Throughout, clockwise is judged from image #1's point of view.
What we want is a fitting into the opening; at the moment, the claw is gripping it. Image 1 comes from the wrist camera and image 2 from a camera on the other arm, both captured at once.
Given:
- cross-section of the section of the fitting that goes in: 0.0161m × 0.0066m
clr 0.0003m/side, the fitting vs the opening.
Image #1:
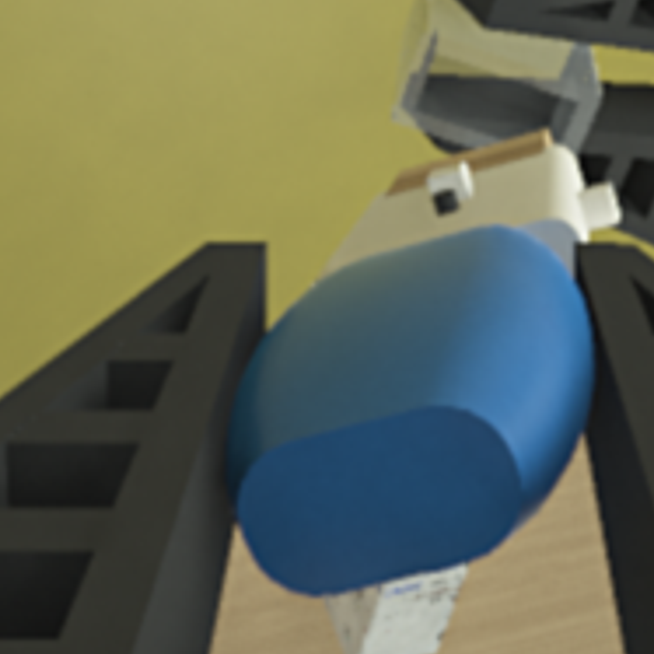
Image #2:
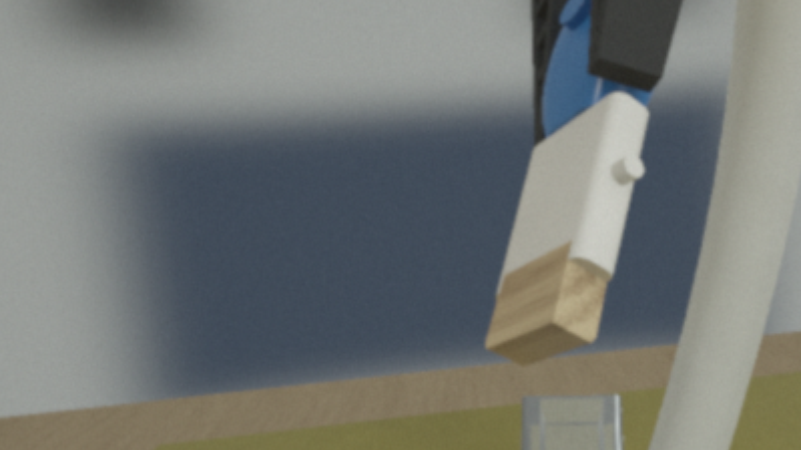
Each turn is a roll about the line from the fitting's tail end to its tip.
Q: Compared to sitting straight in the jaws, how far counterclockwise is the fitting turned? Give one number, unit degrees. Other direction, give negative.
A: 17
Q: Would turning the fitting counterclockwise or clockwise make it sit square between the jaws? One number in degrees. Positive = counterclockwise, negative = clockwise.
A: -17
